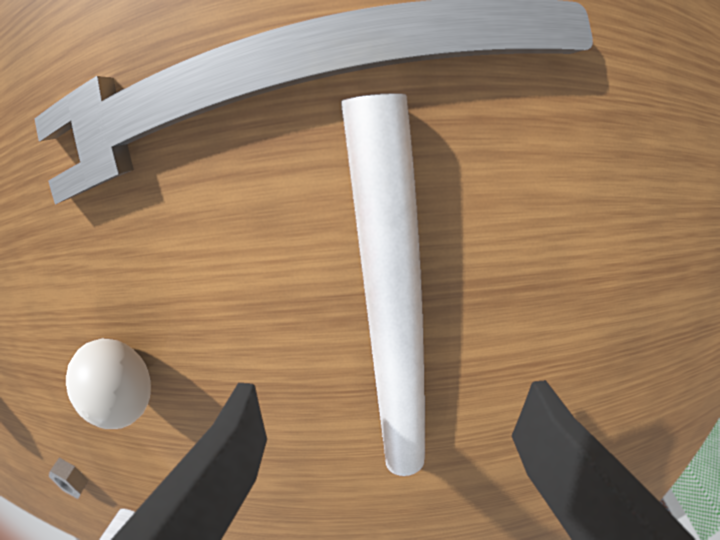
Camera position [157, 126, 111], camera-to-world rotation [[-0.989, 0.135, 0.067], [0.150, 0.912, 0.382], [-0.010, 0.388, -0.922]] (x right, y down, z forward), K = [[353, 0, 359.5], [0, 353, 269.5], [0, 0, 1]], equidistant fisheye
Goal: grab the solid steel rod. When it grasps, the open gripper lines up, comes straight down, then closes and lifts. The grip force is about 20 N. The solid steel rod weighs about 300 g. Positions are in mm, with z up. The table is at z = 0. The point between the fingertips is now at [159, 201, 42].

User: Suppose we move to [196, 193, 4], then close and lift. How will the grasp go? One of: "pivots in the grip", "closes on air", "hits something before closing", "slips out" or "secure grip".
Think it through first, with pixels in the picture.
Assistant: Open fingertips: [193, 332] and [388, 340]
Their height above the table: 4 mm
Way in: a finger hits the solid steel rod at [397, 333].
Answer: hits something before closing

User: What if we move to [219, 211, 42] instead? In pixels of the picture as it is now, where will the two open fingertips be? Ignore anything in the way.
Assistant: [126, 430] and [329, 459]

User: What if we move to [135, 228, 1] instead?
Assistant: [360, 385] and [531, 379]

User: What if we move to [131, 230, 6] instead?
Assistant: [371, 395] and [543, 386]
